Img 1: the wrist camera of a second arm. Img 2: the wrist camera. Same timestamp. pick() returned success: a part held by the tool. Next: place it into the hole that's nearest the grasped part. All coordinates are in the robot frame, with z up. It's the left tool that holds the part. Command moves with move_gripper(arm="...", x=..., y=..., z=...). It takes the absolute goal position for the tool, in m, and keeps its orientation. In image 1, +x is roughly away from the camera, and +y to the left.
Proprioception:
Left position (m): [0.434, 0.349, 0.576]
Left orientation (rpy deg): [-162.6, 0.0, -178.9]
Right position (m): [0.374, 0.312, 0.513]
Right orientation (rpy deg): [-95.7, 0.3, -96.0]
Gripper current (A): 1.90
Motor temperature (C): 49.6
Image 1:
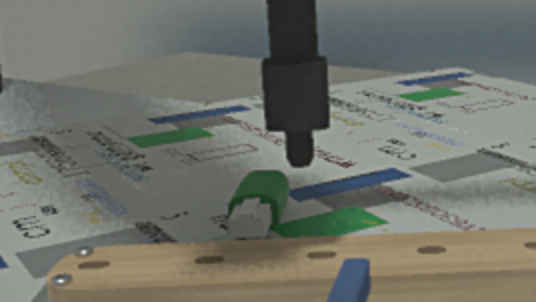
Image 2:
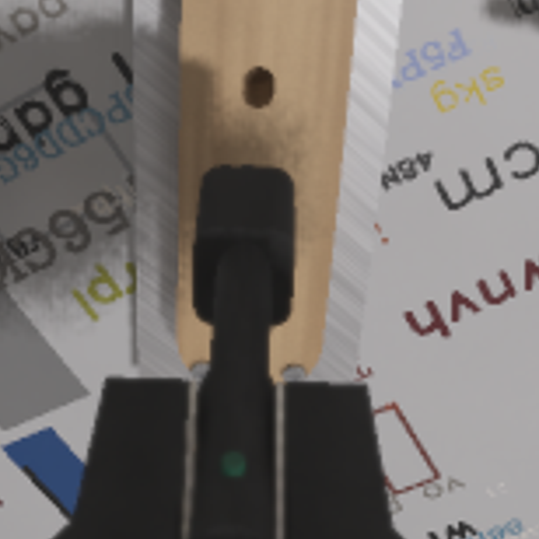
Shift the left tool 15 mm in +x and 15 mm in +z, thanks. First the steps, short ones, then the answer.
Now at [0.434, 0.349, 0.576]
Move by [0.015, 0.000, 0.015]
x: 0.434 + 0.015 = 0.449
y: 0.349 + 0.000 = 0.349
z: 0.576 + 0.015 = 0.591
=> move_gripper(arm="left", x=0.449, y=0.349, z=0.591)
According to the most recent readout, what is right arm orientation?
[-95.7, 0.3, -96.0]
